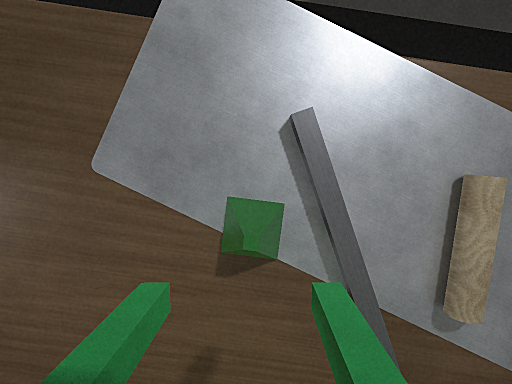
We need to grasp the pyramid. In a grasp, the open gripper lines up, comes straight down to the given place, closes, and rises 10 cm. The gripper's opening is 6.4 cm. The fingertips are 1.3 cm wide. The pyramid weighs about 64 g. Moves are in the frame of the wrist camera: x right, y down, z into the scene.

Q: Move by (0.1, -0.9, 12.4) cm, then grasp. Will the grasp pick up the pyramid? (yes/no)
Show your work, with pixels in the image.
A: Open fingertips: (210, 239) and (288, 239)
Their height above the table: 3.8 cm
Way in: clear.
The fingers overlap it by 2.3 cm from their tips.
Width at the pads: 2.6 cm
Once gripped, the pads press on it about 20° from head-on.
Weight: about 64 g
Center of mass: (251, 232), 0.2 cm horizontally from the middle of where it's gripped
The pads can hold that.
Answer: yes

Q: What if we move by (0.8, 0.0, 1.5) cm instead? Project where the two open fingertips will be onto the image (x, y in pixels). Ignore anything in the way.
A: (193, 287) and (322, 287)

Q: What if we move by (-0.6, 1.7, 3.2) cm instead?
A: (174, 308) and (291, 308)

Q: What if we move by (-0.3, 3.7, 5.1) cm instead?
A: (186, 332) and (292, 332)

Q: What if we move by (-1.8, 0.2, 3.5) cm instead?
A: (153, 280) and (268, 280)

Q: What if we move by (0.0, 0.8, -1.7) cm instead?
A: (160, 328) and (318, 328)

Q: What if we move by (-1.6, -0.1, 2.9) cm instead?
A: (153, 277) and (272, 277)

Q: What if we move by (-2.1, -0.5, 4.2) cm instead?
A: (152, 265) and (263, 264)

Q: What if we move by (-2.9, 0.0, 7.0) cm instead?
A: (153, 263) and (249, 263)
